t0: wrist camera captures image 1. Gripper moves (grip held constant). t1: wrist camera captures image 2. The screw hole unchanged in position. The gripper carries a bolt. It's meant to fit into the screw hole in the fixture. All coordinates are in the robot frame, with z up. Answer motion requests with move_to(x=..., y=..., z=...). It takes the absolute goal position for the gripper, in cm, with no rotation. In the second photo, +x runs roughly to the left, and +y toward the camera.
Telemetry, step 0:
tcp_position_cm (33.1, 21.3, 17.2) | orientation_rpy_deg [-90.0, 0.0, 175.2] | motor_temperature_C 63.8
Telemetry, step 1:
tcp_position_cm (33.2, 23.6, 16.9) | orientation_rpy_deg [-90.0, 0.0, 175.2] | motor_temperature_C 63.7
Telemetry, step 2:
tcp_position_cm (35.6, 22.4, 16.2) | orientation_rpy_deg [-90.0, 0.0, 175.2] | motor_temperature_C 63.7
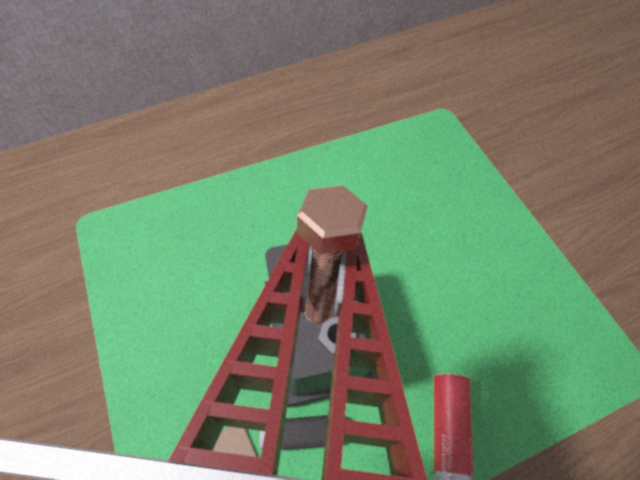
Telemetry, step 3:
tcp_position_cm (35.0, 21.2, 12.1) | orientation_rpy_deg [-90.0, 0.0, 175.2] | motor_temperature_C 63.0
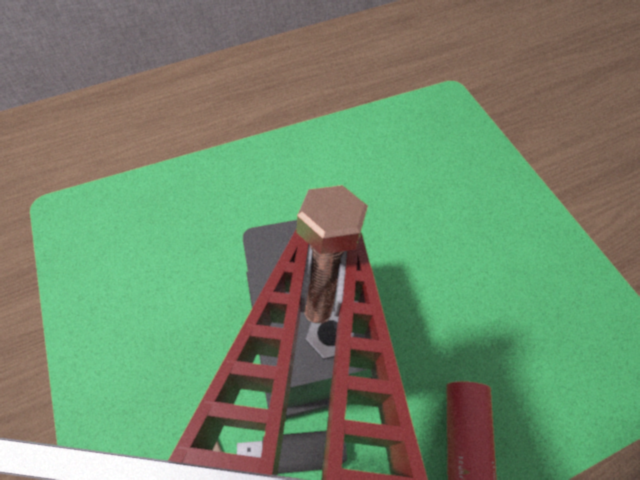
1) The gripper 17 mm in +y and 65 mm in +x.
move_to(x=41.5, y=22.9, z=12.1)
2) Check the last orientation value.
[-90.0, 0.0, 175.2]
